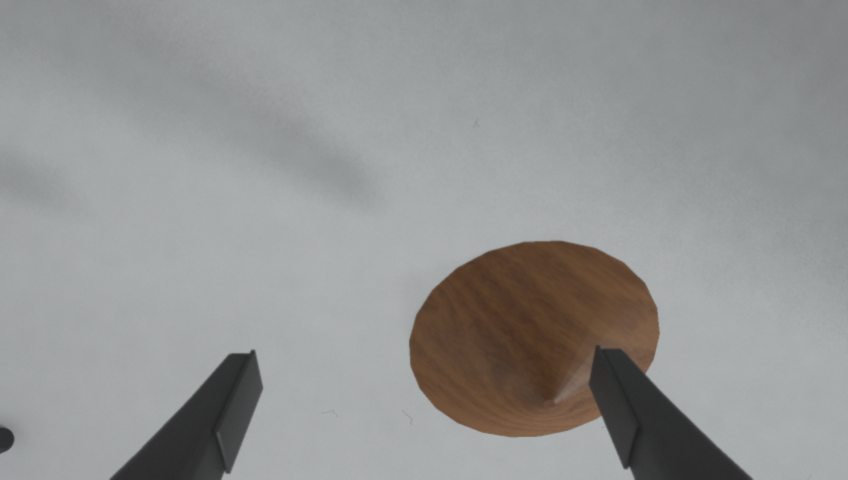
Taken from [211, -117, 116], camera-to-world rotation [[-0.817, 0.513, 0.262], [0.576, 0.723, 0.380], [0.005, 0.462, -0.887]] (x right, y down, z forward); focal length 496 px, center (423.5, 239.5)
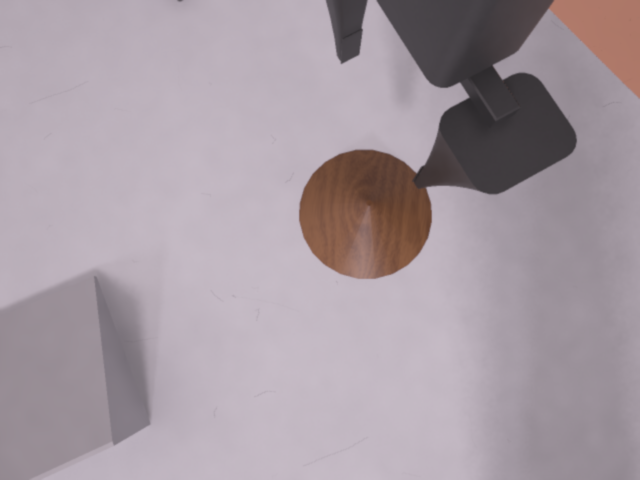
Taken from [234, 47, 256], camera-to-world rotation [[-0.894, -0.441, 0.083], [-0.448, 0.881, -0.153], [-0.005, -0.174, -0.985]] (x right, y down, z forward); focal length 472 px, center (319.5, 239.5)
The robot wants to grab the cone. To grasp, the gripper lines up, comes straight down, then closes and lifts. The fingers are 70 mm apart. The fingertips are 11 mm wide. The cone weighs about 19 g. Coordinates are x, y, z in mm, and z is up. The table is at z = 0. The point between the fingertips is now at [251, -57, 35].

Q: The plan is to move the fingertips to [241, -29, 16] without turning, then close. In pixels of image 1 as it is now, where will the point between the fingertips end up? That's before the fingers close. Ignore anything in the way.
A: [520, 365]

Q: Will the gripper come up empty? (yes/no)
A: yes
